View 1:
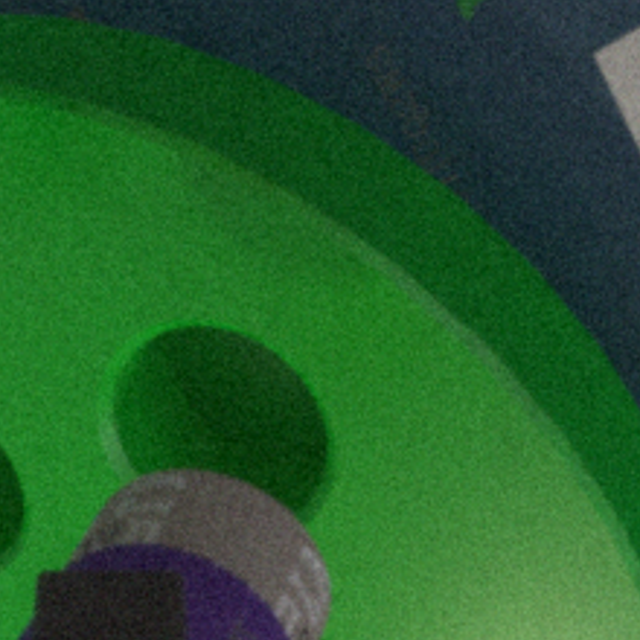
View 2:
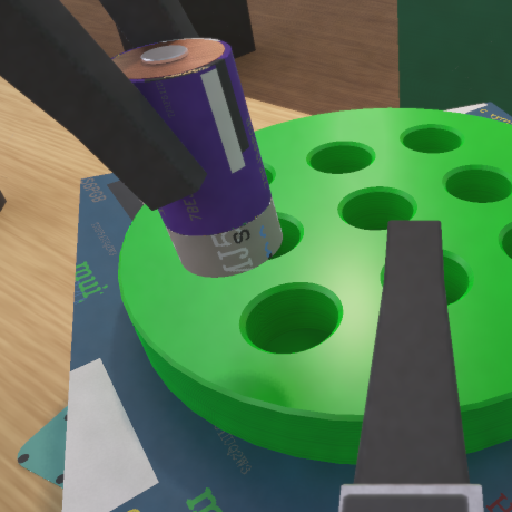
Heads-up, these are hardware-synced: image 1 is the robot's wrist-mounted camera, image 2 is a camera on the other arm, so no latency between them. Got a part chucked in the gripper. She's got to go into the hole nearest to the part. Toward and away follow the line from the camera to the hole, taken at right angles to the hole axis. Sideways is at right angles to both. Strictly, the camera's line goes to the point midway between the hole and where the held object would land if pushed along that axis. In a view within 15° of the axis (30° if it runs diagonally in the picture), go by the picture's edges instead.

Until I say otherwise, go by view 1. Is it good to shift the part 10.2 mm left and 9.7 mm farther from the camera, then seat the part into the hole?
Not yet. Swing the part's back end 3° left, pivoting on its tip. Then make that move, and slide it straight in.
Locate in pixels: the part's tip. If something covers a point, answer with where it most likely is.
[208, 578]
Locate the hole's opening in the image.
[213, 440]
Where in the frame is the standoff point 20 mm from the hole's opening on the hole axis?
[161, 512]
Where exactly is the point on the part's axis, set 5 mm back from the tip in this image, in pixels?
[196, 601]
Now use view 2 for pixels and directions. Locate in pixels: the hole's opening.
[291, 315]
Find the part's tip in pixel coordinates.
[232, 245]
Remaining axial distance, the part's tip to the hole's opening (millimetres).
36.4 mm
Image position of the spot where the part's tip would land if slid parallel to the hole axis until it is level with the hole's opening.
[253, 324]
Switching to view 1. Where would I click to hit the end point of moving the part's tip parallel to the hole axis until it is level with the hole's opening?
[299, 435]
